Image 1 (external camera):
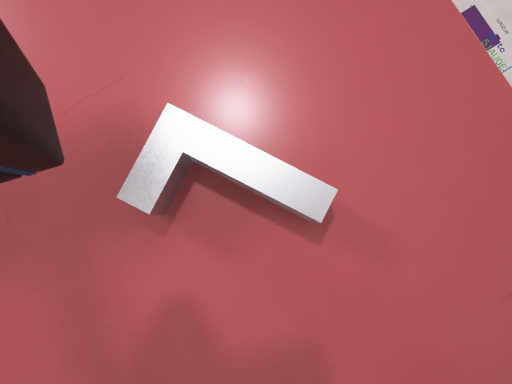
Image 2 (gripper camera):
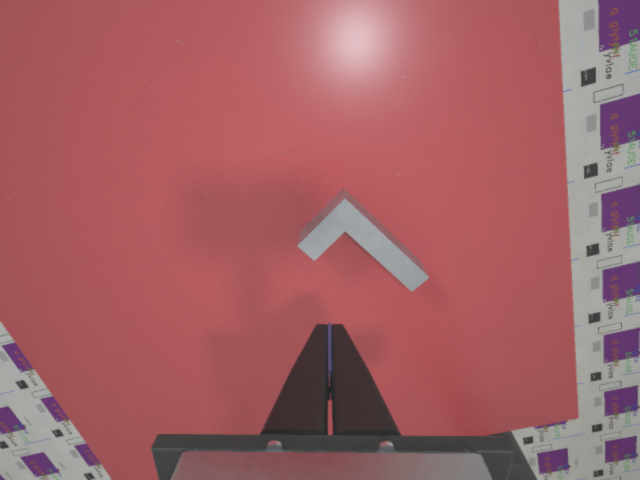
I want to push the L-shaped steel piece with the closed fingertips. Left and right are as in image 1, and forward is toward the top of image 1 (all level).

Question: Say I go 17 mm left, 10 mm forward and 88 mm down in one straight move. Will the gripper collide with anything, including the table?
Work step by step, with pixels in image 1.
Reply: Path of the gripper's tip: (22, 133) to (111, 156)
Height above the table: 145 mm to 57 mm
Nothing is in the way.
Answer: No.
